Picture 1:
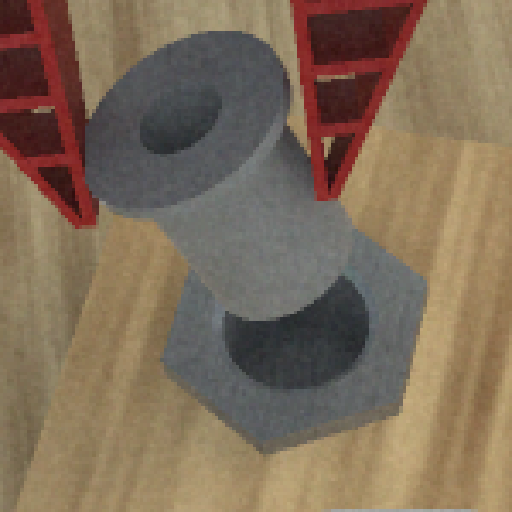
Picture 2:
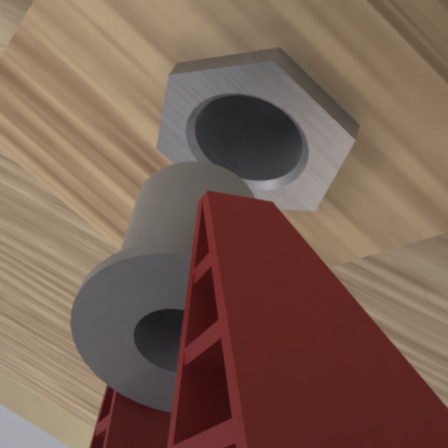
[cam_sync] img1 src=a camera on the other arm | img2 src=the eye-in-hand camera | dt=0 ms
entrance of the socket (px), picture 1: [295, 320]
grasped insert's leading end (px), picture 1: [282, 255]
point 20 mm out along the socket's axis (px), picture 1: [281, 243]
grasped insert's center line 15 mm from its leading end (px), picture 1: [230, 185]
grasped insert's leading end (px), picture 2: [195, 214]
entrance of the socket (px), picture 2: [244, 144]
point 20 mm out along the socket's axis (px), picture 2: [208, 219]
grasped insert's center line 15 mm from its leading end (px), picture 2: [187, 272]
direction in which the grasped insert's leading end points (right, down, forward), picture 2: [0.22, -0.50, 0.84]
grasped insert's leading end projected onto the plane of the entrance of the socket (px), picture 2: [233, 139]
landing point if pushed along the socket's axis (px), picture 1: [296, 334]
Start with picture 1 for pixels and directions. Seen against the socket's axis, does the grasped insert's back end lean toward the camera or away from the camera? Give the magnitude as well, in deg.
10° away
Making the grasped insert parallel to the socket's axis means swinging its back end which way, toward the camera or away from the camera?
toward
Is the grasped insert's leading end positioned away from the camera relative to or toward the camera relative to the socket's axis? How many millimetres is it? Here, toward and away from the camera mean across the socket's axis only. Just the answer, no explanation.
2.3 mm toward
